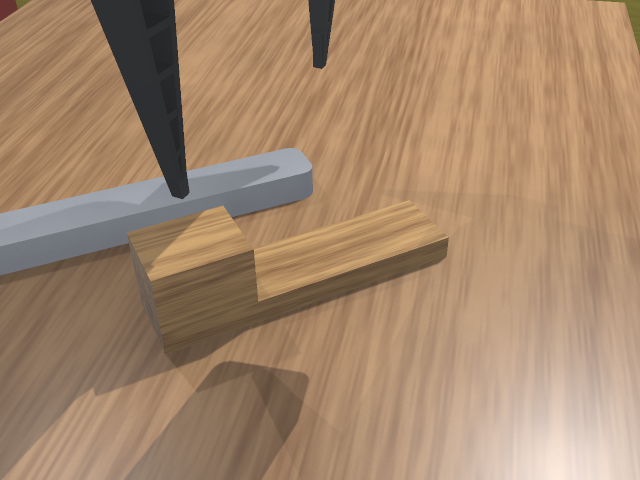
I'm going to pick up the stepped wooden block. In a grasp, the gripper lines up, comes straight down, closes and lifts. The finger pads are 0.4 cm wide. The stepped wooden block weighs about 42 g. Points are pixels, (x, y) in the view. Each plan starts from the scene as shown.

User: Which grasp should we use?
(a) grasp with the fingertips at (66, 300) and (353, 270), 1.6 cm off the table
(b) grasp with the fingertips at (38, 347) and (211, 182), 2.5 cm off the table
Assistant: (a)

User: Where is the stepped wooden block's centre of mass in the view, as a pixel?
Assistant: (256, 268)
